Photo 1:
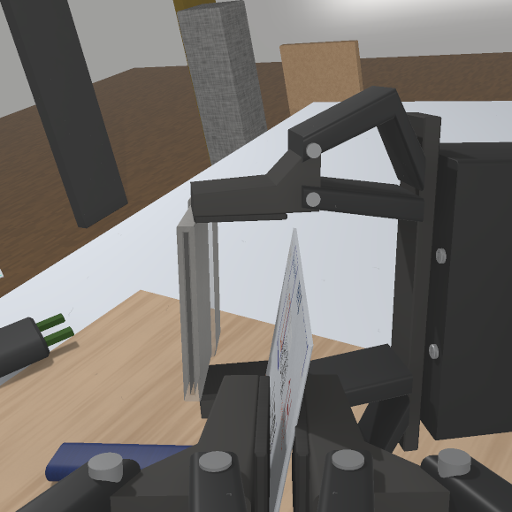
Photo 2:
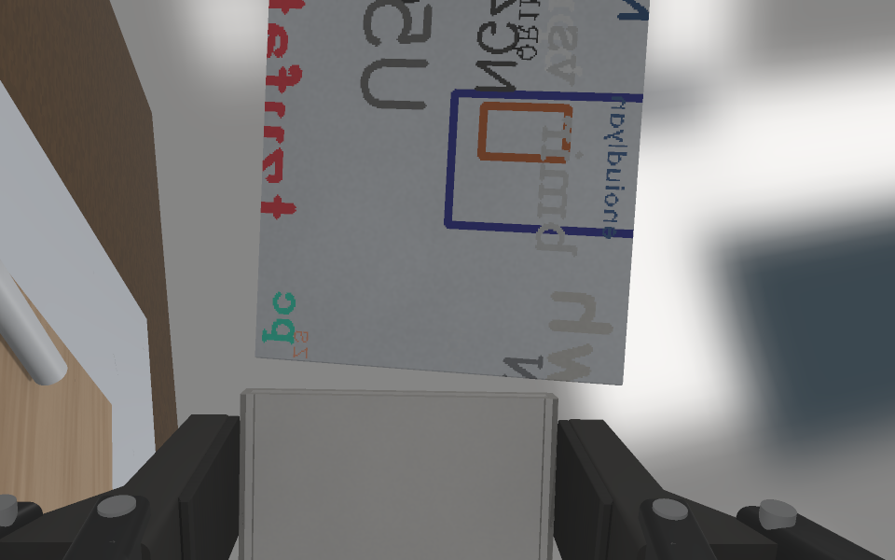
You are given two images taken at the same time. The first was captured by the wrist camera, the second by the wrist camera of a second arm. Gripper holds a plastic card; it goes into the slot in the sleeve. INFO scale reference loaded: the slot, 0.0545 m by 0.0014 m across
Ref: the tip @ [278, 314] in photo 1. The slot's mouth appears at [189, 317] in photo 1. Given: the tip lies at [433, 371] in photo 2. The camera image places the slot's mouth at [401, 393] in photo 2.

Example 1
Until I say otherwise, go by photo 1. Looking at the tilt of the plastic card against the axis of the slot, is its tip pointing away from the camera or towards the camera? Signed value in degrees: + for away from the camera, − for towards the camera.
2

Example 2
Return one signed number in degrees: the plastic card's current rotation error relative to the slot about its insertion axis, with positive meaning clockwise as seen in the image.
10

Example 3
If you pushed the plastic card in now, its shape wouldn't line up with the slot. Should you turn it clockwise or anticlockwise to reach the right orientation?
Turn it anticlockwise.

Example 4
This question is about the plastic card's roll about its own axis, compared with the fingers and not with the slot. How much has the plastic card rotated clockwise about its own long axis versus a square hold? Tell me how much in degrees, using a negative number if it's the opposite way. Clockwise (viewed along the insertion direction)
10

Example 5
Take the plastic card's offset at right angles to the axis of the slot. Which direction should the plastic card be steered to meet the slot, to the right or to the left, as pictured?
It should be steered to the left.

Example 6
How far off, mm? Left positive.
-27 mm

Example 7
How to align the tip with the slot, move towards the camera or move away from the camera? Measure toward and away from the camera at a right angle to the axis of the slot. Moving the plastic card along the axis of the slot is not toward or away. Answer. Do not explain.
Away

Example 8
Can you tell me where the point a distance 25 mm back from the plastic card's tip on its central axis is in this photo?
[278, 348]

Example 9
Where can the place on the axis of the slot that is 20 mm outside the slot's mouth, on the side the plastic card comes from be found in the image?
[179, 344]

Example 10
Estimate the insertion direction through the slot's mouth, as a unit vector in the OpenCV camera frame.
[-0.04, -0.28, 0.96]

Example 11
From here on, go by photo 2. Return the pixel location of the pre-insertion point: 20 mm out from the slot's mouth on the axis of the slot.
[404, 286]

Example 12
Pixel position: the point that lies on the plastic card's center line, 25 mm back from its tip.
[442, 199]

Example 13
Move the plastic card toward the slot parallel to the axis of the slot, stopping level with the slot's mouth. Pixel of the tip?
[431, 434]

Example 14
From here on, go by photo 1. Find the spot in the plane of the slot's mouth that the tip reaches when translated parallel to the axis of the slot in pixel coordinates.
[278, 303]
